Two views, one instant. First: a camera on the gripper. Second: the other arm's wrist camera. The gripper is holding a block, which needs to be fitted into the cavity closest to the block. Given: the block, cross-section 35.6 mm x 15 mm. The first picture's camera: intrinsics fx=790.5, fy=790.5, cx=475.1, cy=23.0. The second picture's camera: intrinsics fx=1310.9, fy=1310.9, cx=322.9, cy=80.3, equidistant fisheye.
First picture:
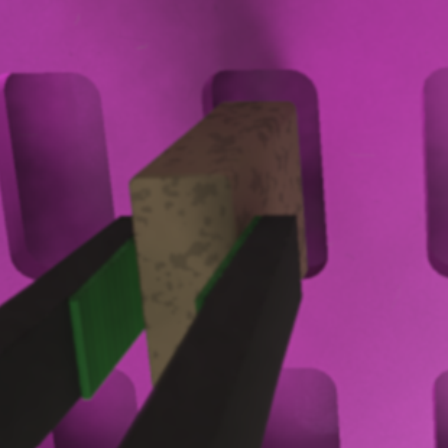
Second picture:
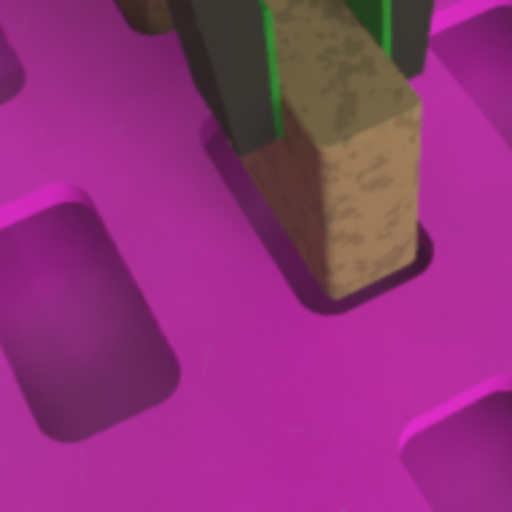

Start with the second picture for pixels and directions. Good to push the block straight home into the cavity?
Yes. It's lined up and straight, so slide it straight in.
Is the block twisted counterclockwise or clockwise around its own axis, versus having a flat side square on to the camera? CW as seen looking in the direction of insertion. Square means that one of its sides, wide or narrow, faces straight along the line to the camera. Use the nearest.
counterclockwise
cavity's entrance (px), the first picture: [265, 177]
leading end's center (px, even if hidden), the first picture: [264, 189]
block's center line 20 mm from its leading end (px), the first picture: [228, 236]
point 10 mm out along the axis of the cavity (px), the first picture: [249, 198]
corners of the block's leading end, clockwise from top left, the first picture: [220, 103], [294, 102], [306, 272], [235, 272]
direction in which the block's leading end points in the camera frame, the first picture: [0.04, -0.19, 0.98]
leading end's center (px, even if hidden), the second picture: [317, 194]
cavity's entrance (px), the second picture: [312, 189]
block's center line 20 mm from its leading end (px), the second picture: [312, 114]
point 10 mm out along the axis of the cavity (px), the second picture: [309, 151]
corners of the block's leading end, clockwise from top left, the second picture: [225, 134], [304, 99], [415, 258], [332, 300]
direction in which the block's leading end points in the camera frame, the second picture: [0.03, 0.63, 0.77]
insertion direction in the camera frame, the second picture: [0.04, 0.63, 0.77]
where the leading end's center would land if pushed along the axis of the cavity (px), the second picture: [317, 199]
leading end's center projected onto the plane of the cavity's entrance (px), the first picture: [265, 186]
